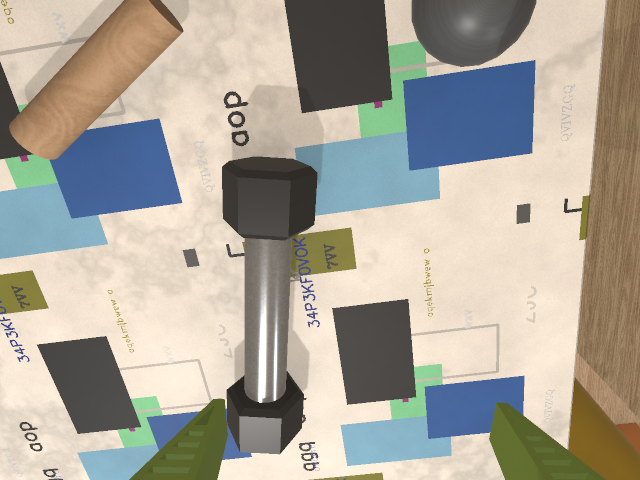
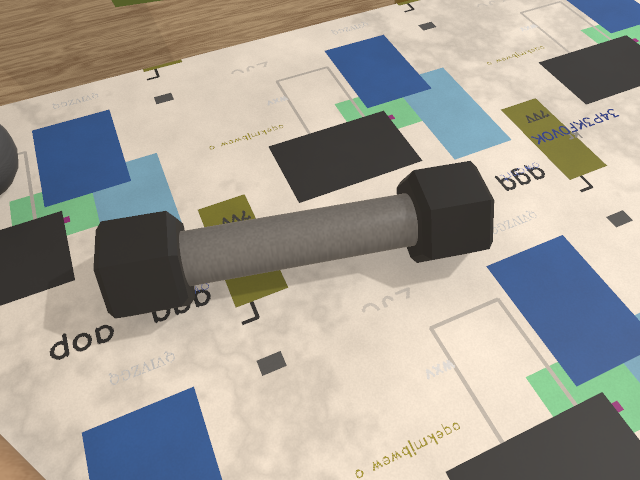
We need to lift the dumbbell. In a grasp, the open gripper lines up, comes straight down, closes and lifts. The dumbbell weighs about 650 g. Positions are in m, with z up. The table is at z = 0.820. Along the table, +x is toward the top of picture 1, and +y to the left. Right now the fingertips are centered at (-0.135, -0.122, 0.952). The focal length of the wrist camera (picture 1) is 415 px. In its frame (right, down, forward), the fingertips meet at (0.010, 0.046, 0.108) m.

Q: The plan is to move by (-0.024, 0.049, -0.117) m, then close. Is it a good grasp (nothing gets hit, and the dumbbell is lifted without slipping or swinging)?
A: Yes

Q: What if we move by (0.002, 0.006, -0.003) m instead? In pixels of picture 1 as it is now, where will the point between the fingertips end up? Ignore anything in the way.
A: (335, 402)

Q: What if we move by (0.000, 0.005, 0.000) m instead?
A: (341, 419)

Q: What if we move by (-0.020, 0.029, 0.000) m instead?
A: (252, 473)

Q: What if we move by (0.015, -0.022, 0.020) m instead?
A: (478, 435)
